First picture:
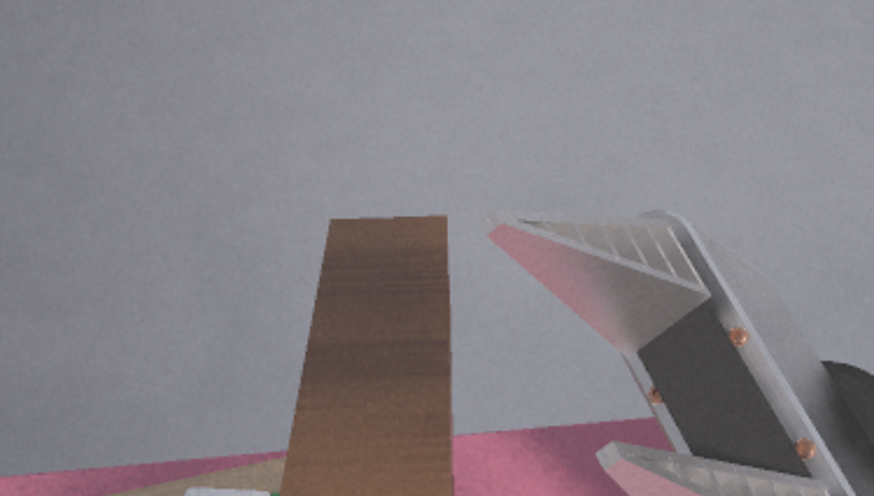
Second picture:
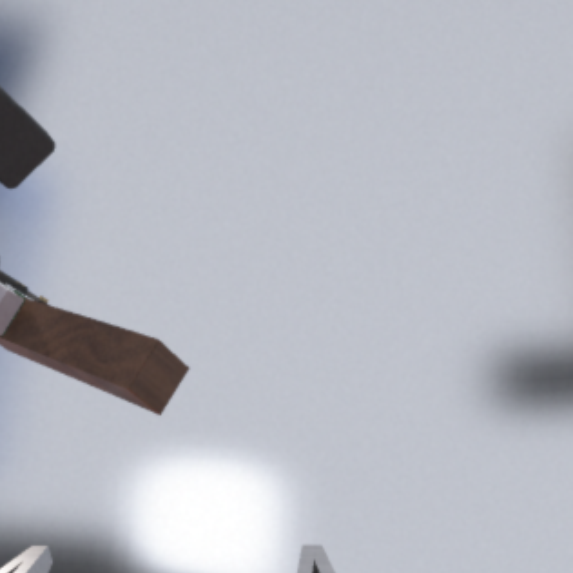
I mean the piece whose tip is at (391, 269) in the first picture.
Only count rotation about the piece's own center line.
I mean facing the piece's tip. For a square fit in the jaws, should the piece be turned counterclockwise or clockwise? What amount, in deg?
counterclockwise, 6°
